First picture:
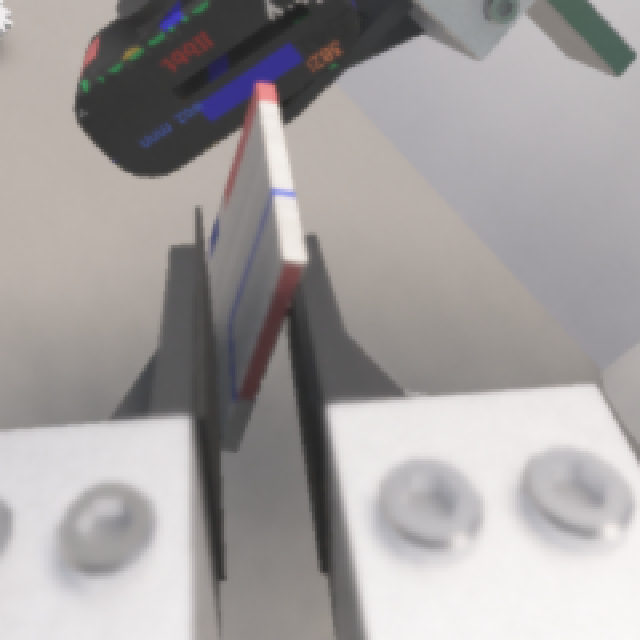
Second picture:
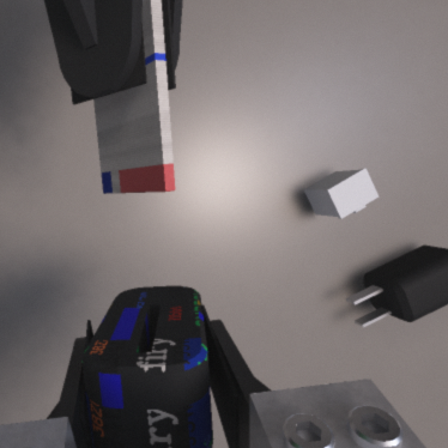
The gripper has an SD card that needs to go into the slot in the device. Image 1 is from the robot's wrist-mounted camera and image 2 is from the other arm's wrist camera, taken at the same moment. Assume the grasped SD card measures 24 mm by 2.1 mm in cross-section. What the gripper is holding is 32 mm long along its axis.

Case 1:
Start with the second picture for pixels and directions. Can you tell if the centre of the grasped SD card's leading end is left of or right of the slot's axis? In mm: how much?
Left, 1 mm
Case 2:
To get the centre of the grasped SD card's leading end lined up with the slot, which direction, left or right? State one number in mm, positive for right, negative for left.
+1
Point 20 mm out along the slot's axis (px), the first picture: (248, 119)
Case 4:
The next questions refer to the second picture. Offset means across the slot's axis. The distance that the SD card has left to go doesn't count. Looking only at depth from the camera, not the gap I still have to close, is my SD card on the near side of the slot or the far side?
It's on the far side.
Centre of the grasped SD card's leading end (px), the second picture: (134, 192)
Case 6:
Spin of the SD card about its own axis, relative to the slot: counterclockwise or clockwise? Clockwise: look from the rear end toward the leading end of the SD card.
Counterclockwise
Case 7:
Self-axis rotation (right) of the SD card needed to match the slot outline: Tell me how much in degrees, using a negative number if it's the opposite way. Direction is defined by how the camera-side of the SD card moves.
-39
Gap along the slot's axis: 27 mm
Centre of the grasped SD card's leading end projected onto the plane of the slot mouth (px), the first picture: (230, 67)
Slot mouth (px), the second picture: (150, 325)
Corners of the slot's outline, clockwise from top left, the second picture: (149, 305), (160, 304), (151, 352), (136, 352)
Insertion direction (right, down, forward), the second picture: [0.09, 0.99, 0.14]
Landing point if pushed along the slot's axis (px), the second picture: (146, 320)
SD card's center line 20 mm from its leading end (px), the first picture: (250, 273)
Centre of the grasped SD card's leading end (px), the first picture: (239, 165)
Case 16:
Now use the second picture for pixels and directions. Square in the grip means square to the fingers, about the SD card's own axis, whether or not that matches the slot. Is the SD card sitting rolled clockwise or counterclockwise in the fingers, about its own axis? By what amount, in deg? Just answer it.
Clockwise, 19°
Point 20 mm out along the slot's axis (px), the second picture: (141, 227)
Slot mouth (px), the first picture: (240, 52)
